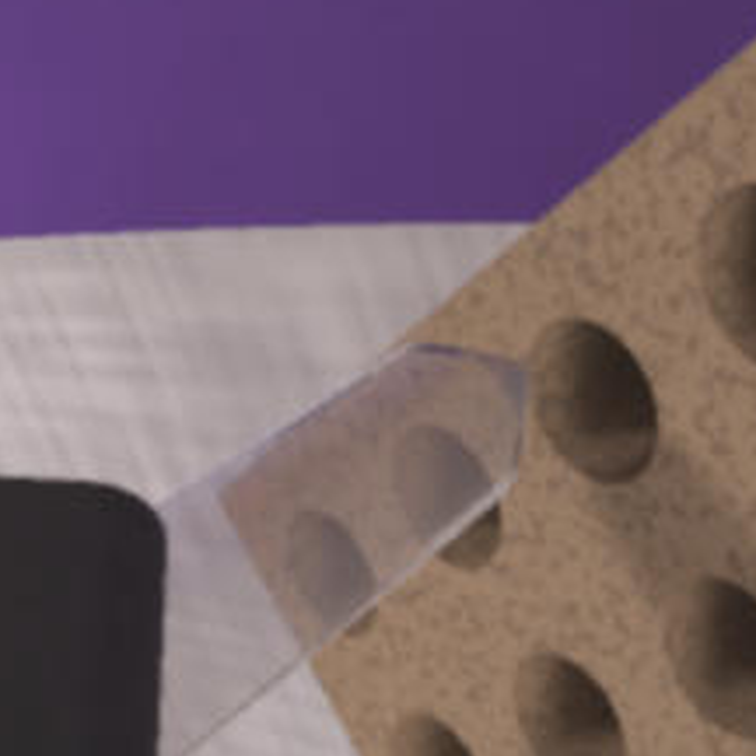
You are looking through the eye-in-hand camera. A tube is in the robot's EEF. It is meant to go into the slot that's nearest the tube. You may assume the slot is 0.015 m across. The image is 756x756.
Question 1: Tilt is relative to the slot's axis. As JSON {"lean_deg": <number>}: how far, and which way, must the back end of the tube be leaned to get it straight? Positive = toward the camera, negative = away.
{"lean_deg": -17}

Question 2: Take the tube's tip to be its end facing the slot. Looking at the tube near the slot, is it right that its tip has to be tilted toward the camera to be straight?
Yes

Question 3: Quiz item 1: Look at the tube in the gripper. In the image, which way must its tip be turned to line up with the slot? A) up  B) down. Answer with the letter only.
B

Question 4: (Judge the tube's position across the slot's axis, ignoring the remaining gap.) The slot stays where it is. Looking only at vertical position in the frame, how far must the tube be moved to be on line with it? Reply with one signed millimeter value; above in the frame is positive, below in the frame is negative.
-4.8 mm

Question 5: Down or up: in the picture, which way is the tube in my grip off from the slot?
up

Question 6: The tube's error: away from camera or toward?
Away from the camera.

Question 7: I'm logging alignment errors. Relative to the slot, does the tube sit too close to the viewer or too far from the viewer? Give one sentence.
It sits too far from the viewer.
